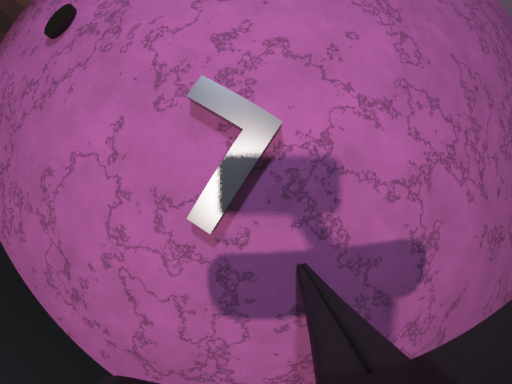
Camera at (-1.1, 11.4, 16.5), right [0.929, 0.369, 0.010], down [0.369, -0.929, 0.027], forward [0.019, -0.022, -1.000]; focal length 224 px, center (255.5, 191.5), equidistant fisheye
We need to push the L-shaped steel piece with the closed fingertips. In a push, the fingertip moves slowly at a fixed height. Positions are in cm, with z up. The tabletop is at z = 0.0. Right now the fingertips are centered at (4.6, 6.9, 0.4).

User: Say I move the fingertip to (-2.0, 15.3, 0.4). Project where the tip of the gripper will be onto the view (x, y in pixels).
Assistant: (261, 131)

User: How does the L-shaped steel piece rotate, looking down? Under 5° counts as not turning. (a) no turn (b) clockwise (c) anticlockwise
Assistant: c

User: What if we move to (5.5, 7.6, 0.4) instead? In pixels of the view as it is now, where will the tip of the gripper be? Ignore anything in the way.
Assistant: (314, 263)
